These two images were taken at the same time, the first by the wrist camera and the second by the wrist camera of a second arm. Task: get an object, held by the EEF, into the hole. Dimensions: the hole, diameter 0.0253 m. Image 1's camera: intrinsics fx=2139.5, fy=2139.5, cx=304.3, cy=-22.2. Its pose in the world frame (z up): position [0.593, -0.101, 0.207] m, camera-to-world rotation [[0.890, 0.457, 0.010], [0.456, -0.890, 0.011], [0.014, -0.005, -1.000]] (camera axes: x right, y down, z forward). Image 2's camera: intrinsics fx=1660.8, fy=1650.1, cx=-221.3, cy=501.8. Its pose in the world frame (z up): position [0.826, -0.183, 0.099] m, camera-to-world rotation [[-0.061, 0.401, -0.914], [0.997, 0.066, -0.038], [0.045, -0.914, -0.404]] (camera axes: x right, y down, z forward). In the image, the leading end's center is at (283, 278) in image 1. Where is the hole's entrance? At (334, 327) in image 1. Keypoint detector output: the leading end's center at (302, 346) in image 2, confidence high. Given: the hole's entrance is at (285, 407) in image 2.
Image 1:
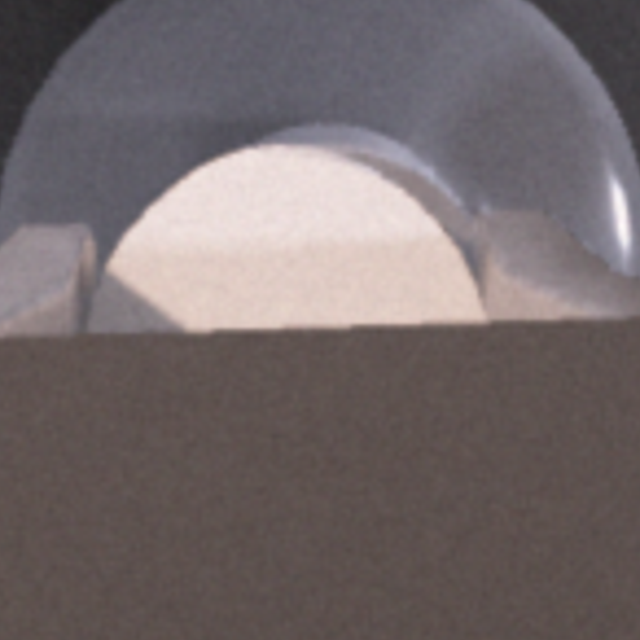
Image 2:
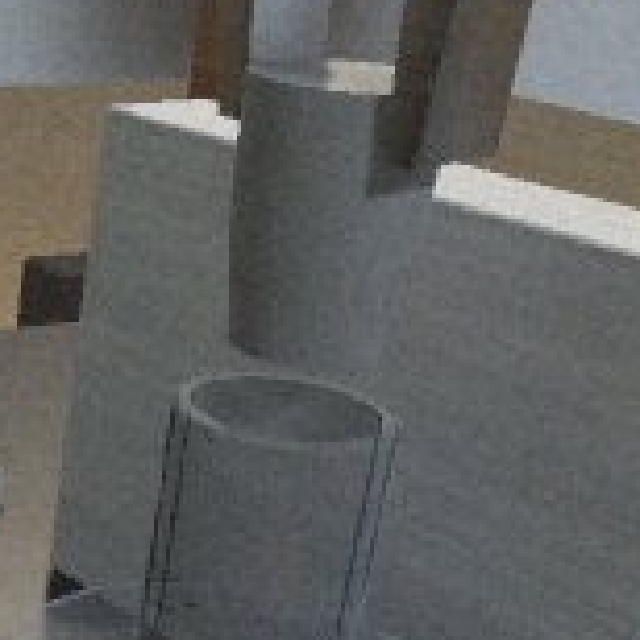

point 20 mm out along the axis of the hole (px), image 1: (342, 368)
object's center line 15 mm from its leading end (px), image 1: (284, 306)
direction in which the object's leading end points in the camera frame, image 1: [-0.02, 0.00, 1.00]
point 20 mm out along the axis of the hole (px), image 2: (311, 265)
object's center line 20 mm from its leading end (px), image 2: (328, 204)
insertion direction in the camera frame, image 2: [-0.05, 0.91, 0.40]
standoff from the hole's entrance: 6.8 mm
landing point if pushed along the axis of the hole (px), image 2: (293, 393)
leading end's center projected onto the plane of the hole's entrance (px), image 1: (283, 268)
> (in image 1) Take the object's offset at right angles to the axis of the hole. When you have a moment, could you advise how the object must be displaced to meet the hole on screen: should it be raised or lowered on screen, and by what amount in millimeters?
Lowered, 5.0 mm
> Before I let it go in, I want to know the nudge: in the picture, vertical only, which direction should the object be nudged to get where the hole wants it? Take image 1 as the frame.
Down
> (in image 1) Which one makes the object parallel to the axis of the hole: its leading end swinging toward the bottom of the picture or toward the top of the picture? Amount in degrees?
0°
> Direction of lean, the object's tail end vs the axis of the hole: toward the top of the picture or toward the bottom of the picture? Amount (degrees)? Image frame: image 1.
0°
